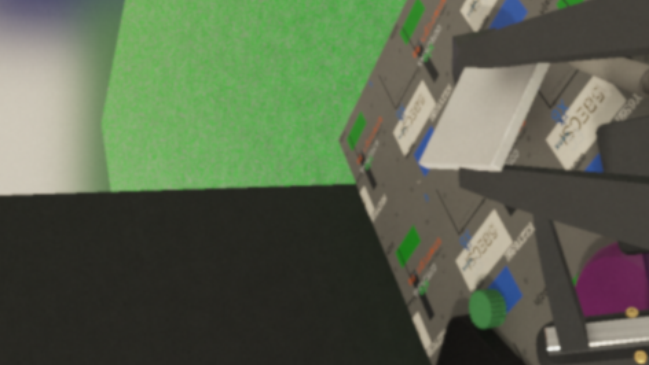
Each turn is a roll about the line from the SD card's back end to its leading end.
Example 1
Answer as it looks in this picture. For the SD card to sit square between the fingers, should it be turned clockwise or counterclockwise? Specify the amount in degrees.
counterclockwise, 28.9°
